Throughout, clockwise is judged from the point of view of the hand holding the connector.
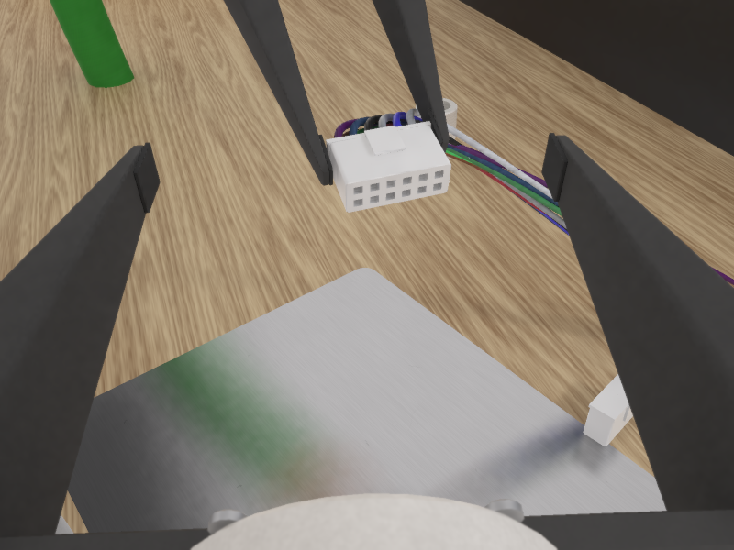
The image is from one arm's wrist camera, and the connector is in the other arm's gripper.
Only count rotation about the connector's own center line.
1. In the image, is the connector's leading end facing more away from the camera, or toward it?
toward
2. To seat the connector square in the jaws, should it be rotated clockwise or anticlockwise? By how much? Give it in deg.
4° clockwise
